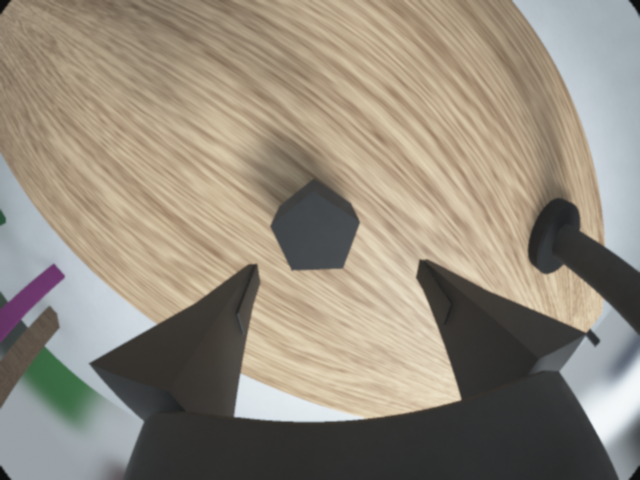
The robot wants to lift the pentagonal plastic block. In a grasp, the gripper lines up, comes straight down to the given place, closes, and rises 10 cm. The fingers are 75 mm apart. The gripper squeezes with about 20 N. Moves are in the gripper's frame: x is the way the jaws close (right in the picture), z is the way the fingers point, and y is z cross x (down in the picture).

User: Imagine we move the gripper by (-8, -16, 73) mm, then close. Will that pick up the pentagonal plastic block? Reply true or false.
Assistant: true

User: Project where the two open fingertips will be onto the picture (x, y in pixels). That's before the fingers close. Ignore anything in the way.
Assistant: (267, 197) and (372, 195)

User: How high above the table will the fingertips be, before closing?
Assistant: 8 mm

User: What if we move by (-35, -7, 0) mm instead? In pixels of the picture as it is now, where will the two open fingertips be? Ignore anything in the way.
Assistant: (189, 260) and (345, 259)

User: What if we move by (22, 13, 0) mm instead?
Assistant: (307, 295) and (449, 286)
